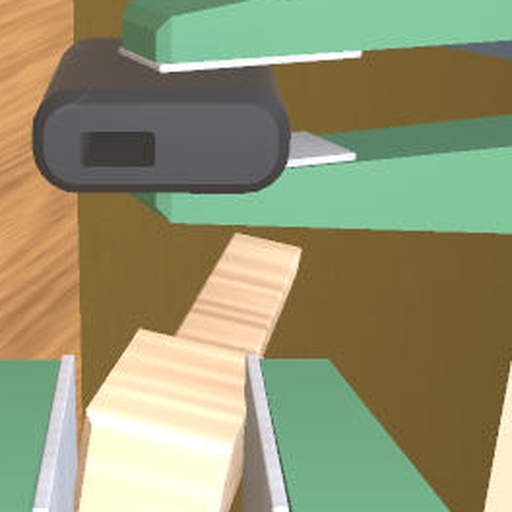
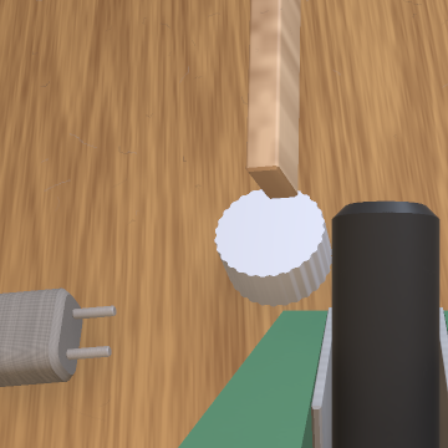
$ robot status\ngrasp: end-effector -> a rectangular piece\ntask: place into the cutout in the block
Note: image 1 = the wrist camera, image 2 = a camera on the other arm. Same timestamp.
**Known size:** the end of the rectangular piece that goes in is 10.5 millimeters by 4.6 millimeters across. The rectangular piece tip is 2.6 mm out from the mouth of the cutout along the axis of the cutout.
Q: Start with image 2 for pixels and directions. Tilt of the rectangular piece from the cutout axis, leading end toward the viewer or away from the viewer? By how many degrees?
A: 12° toward

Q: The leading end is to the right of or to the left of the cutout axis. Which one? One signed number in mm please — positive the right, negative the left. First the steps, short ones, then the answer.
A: Leading end at (272, 184), cutout at (381, 226)
Gap along the axis ≈ 2.6 mm
Pushed straight in, it lands at (272, 203)
Its miss has a component of 107.5 px to the left
Scale that way ≈ 6.57 px/mm
Offset = 107.5 / 6.57 = 16.4 mm
So: -16.4

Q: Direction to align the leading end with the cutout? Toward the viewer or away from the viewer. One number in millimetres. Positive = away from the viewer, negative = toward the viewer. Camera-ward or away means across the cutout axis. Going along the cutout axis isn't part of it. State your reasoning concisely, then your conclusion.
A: Image 2: leading end at (272, 184), cutout at (381, 226)
Image 1: leading end at (265, 253), cutout at (118, 149)
Let g be the gap along the axis, d the offset away from image 2's camera, and s the offset to the right in image 2
s ≈ -16.4 mm
In image 2 it looks 5.7 mm out along the axis: 0.99 g - 0.15 d - 0.01 s = 5.7
In image 1 it looks 24.3 mm across the axis (right is positive): -0.97 d - 0.25 s = 24.3
Solving: g = 2.4 mm, d = -20.8 mm
So: 20.8

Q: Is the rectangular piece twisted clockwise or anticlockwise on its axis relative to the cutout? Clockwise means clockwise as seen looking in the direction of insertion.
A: clockwise

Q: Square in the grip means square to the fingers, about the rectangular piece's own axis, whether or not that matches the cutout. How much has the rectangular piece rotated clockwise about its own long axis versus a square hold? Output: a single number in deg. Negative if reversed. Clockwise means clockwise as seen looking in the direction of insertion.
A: 9
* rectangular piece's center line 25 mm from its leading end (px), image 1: (236, 311)
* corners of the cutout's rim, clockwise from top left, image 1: (79, 132), (155, 132), (155, 167), (80, 167)
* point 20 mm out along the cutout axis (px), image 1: (111, 185)
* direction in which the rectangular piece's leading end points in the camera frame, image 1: [0.21, -0.42, 0.88]
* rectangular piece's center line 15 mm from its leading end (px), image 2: (274, 86)
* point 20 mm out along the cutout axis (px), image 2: (381, 104)
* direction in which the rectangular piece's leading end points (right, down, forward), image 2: [0.01, 0.98, -0.19]
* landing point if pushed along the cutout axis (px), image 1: (264, 248)

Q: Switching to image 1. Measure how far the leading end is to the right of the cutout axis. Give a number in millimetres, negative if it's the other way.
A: 21.3
